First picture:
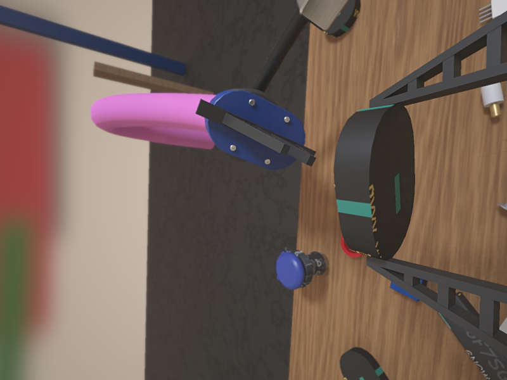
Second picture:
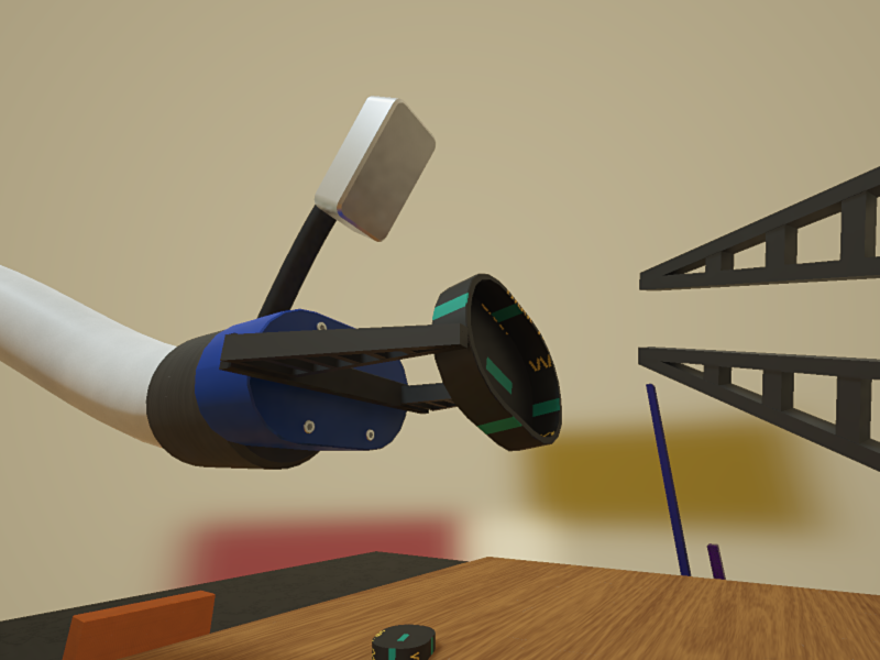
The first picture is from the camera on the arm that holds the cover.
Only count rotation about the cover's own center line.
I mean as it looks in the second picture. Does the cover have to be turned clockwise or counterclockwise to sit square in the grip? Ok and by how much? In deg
23.6 deg counterclockwise

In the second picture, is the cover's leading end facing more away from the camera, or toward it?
toward

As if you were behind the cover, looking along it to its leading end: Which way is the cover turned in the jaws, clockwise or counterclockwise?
counterclockwise
